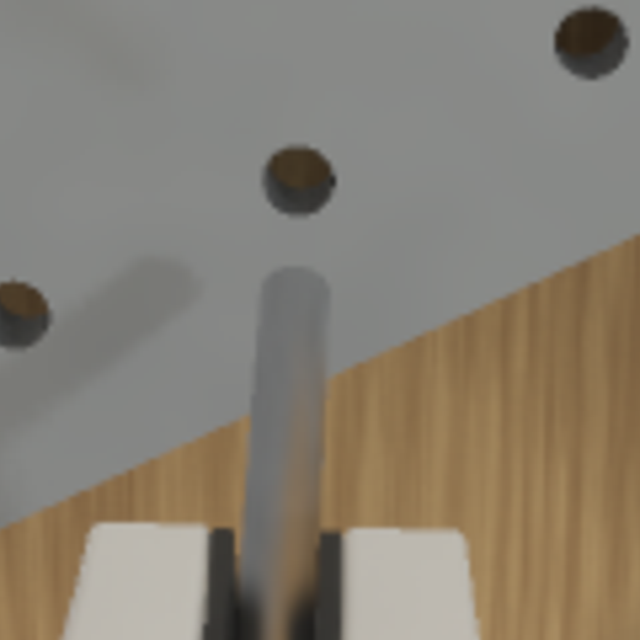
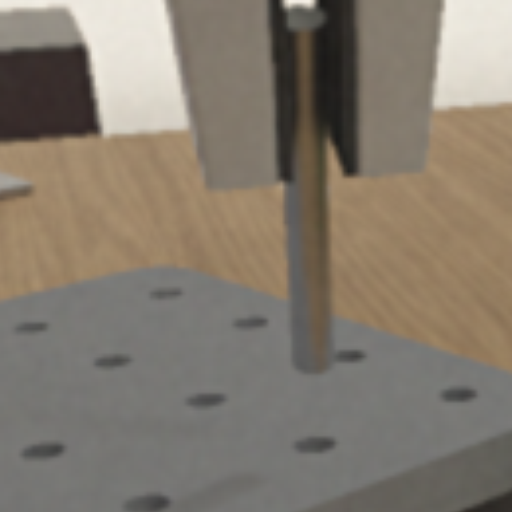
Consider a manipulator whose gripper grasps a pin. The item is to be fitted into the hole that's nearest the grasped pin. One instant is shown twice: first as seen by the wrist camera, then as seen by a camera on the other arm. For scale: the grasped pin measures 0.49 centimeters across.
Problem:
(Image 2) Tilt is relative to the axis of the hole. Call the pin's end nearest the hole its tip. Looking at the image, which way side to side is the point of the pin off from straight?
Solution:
Left

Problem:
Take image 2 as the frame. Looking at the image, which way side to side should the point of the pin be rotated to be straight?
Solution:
Right

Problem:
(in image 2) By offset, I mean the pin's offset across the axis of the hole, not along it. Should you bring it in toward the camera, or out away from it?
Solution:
Out away from it

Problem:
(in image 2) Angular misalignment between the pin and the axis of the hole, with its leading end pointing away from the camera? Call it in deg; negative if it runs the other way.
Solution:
21

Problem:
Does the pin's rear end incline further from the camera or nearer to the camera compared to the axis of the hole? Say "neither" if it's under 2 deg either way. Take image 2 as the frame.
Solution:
Nearer
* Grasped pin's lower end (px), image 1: [295, 294]
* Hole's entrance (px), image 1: [298, 181]
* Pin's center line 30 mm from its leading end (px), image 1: [277, 610]
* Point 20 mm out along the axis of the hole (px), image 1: [289, 259]
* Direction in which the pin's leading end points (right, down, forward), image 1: [0.01, -0.60, 0.80]
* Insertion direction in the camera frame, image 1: [0.00, -0.27, 0.96]
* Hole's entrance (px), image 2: [314, 445]
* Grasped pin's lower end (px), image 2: [313, 361]
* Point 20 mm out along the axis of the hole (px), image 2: [297, 285]
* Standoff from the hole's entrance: 12.3 mm
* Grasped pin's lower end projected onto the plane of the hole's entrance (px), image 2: [323, 459]
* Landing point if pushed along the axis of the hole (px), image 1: [300, 244]
